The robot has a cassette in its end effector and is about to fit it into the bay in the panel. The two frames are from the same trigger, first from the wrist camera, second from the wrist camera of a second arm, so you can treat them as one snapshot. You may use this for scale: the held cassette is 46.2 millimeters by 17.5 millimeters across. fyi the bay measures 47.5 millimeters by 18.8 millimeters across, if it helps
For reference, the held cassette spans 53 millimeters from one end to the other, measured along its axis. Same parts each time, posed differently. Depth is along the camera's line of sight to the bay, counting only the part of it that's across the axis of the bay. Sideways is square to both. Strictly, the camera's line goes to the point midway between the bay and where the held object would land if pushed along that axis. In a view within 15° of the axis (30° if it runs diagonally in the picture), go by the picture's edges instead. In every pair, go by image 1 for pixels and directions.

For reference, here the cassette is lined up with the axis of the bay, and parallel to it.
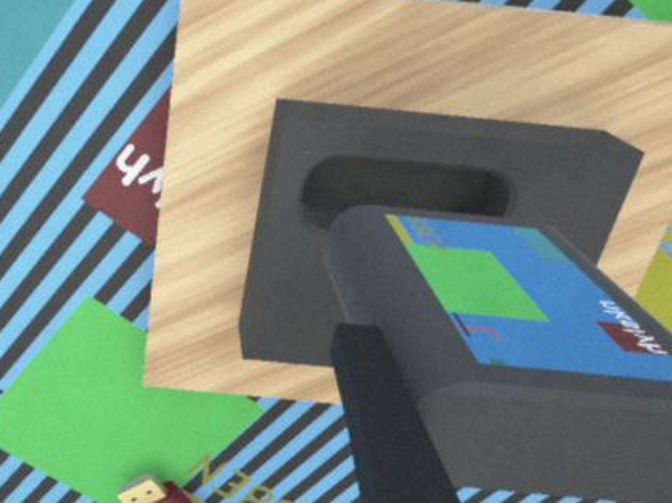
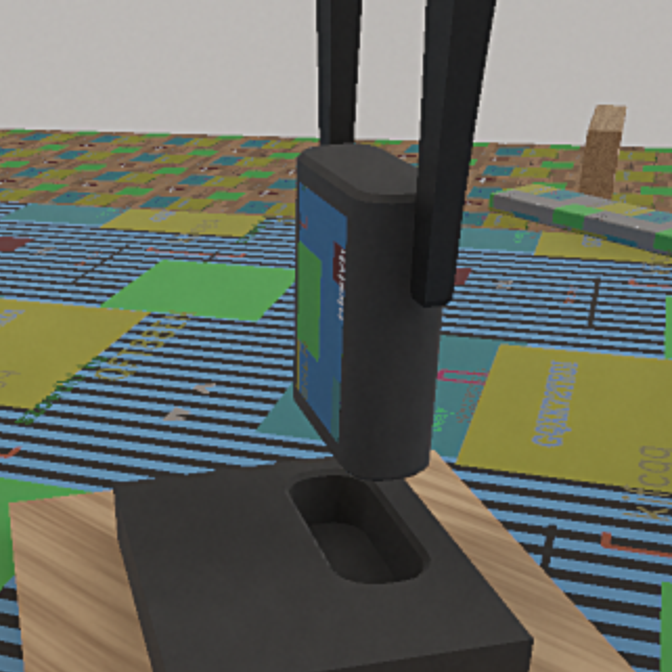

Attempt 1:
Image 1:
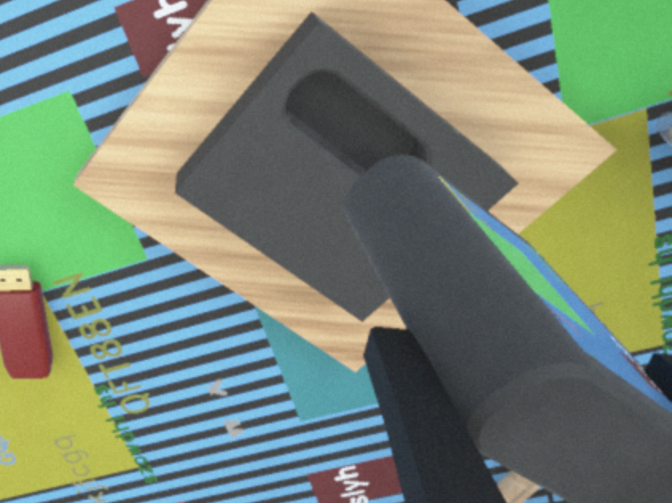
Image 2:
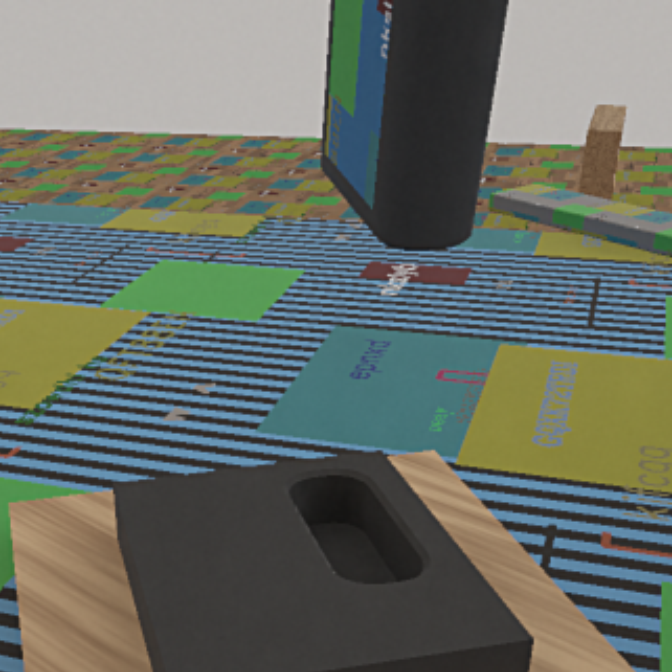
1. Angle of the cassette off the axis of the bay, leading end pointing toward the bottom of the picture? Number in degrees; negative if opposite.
-5
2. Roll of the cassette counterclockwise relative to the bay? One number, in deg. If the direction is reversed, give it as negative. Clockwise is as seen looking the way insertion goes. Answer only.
-1
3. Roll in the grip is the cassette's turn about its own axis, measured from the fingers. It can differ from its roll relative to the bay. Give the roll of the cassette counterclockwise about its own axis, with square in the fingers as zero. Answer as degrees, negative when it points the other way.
-32

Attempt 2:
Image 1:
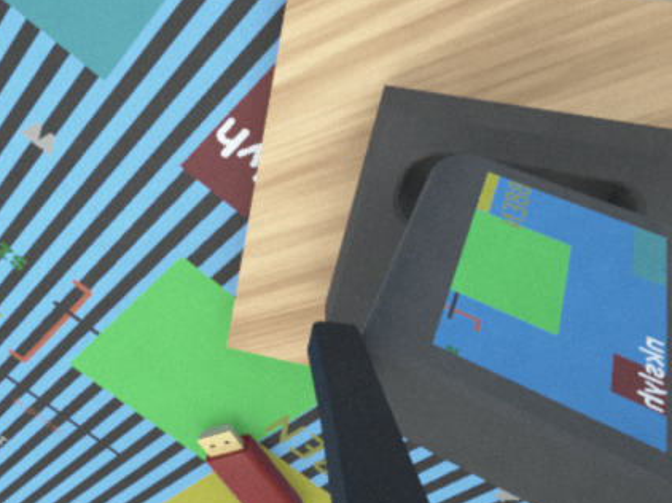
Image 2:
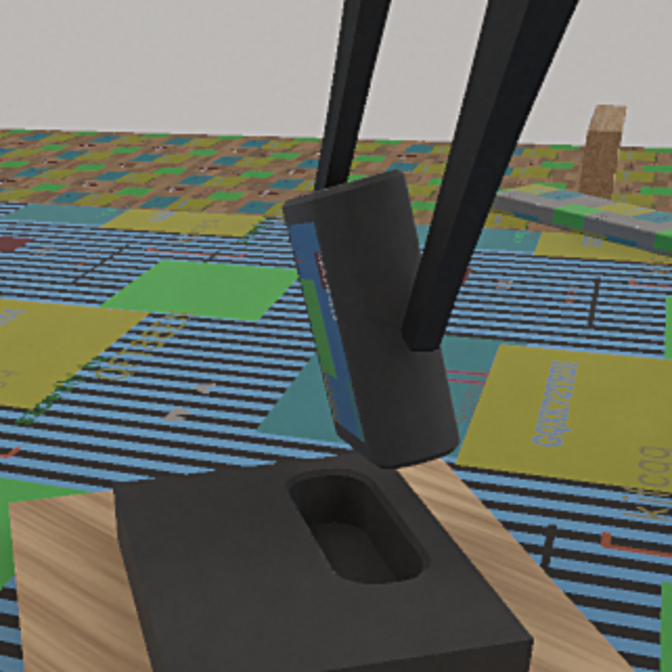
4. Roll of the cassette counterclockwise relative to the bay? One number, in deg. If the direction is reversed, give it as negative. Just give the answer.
-4
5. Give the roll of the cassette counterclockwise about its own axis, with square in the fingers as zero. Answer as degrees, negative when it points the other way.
0
